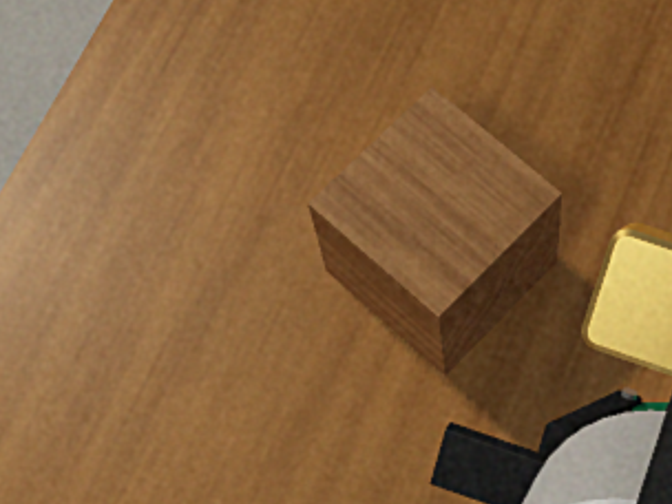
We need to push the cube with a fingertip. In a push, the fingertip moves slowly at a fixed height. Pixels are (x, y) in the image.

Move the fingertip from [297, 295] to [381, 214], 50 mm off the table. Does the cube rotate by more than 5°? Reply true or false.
true
